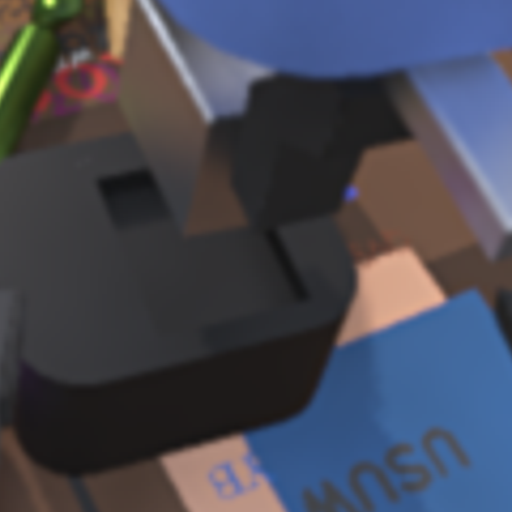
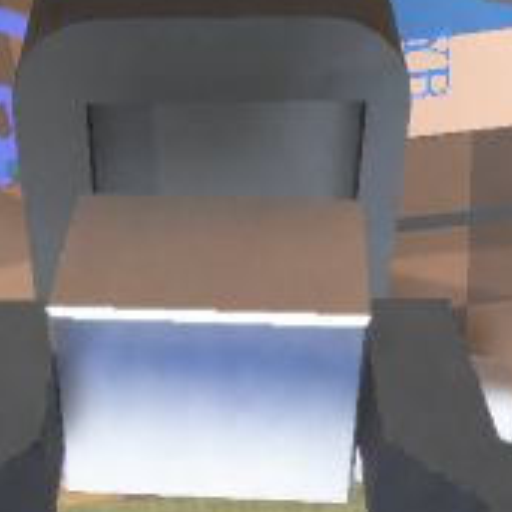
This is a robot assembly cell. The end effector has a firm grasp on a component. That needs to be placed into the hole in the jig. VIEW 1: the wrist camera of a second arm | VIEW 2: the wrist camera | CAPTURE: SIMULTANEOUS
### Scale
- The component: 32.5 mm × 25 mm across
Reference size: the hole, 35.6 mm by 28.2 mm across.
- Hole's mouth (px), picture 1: (200, 237)
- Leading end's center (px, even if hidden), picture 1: (218, 154)
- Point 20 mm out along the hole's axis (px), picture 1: (214, 162)
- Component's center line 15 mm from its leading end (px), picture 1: (235, 84)
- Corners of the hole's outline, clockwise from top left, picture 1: (94, 178), (236, 149), (311, 299), (158, 337)
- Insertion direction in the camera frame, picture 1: [-0.07, 0.59, 0.80]
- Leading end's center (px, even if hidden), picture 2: (218, 286)
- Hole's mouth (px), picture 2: (224, 197)
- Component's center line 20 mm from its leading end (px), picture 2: (209, 387)
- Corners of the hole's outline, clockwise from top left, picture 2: (85, 103), (367, 100), (349, 282), (99, 283)
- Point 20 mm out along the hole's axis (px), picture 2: (226, 288)
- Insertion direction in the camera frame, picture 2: [0.03, -0.70, 0.72]
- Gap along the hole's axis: 21 mm
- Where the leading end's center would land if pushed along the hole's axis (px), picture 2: (217, 191)
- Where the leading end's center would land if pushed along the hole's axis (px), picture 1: (203, 231)
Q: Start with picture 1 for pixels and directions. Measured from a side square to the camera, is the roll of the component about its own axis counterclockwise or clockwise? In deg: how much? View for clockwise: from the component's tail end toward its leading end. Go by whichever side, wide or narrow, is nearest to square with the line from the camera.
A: Counterclockwise, 31 deg
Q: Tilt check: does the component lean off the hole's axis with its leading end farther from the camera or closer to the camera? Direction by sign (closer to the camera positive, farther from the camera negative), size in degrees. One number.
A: 5
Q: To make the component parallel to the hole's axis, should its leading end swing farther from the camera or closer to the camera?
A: Farther
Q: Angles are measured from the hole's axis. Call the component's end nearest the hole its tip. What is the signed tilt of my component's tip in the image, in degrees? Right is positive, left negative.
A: -2°
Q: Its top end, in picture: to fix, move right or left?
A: left
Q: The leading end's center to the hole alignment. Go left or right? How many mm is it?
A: 0 mm
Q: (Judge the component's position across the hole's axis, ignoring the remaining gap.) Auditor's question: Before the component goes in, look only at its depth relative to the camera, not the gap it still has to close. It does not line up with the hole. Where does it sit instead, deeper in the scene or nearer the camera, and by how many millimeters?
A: Deeper in the scene, 1 mm
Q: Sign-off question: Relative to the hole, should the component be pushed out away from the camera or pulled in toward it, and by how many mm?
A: In toward the camera, 1 mm
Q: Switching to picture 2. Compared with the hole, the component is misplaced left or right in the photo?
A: Left
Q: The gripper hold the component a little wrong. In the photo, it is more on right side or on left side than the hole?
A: Left side
